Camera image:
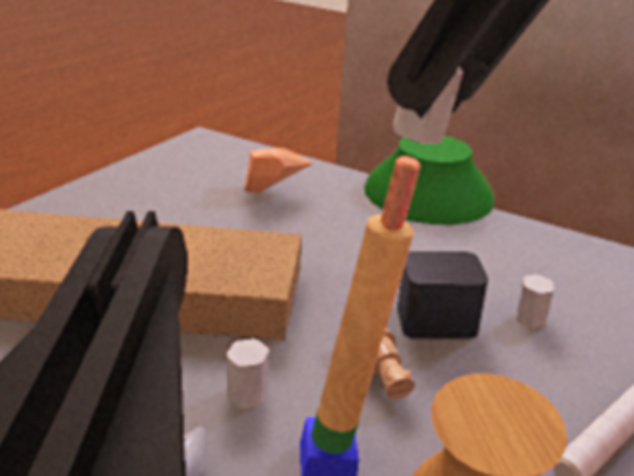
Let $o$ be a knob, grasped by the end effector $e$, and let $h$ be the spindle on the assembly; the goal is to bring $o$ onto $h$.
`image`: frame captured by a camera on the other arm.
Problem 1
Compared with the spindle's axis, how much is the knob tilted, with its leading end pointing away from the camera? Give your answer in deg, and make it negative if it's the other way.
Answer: 0
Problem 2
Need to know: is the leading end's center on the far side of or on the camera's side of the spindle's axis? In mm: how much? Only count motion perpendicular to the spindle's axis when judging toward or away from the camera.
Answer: 0.1 mm to the camera's side
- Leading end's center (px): (417, 133)
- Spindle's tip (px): (409, 160)
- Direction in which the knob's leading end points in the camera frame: [-0.25, 0.90, 0.35]
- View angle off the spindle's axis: 69°
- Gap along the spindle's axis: 9.2 mm
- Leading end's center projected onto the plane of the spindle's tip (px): (409, 160)
